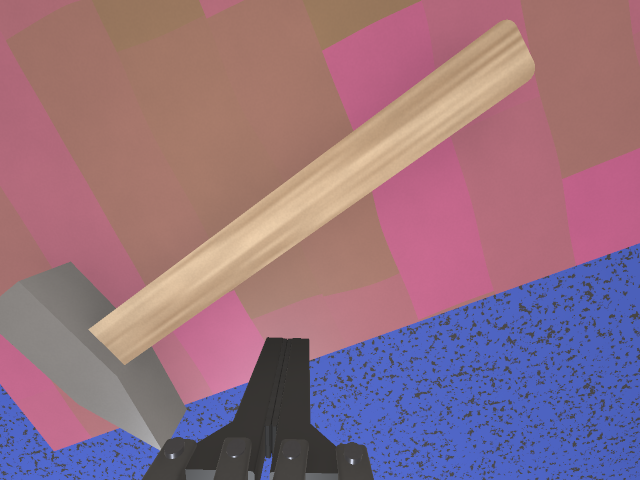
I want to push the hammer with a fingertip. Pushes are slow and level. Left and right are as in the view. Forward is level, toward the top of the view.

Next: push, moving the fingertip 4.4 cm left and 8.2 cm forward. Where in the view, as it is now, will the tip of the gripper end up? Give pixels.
(158, 150)

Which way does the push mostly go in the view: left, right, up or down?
up

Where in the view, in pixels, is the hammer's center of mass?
(114, 332)

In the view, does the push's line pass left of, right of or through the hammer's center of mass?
Right of it

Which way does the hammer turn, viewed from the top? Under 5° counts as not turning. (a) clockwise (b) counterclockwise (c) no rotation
b

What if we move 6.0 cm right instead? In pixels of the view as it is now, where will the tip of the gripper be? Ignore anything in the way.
(427, 350)
